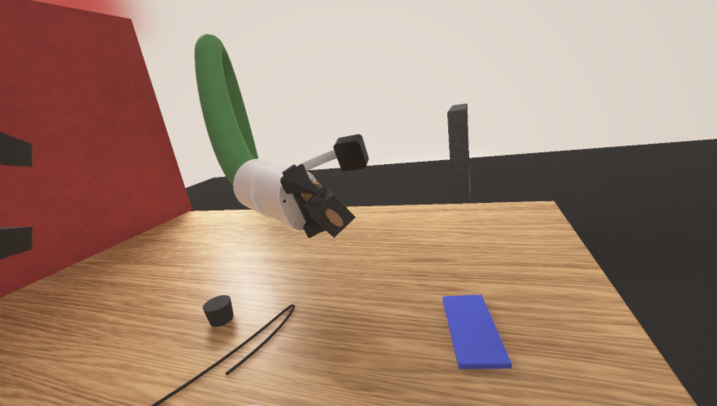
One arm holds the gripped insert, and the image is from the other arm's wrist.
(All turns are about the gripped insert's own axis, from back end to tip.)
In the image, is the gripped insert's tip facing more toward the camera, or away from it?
Toward

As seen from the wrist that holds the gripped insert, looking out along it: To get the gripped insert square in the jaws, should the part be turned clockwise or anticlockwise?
Anticlockwise

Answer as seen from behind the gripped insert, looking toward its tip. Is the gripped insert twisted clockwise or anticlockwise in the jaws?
Clockwise
